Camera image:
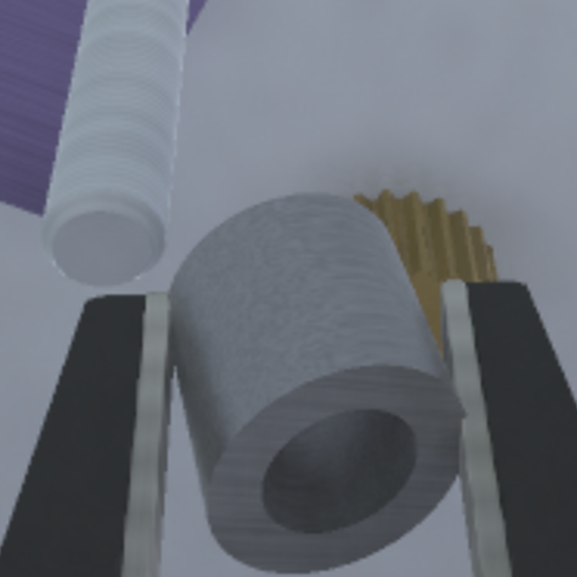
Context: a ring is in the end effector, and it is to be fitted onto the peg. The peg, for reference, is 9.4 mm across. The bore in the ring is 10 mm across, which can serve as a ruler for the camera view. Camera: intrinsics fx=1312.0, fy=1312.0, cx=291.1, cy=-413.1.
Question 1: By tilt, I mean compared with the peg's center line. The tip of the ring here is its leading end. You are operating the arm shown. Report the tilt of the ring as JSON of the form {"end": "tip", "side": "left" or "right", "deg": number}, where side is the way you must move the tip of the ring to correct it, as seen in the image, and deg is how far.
{"end": "tip", "side": "right", "deg": 14}
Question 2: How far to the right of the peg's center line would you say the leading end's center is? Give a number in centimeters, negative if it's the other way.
1.3
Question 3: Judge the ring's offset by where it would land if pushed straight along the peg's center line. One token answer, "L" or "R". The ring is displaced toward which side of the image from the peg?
R
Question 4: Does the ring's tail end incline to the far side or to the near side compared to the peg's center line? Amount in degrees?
Near side, 2°
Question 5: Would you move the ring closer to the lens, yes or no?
No
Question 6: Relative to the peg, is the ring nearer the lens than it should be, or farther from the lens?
Nearer
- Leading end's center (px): (282,286)
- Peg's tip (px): (101,249)
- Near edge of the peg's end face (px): (103,211)
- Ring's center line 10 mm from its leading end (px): (322,413)
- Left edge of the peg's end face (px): (52,247)
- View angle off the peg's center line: 47°
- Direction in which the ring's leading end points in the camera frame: [-0.26, -0.32, 0.91]
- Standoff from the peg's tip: 0.4 cm
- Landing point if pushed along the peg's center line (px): (281,237)
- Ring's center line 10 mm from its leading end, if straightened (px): (283,419)
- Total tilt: 14°
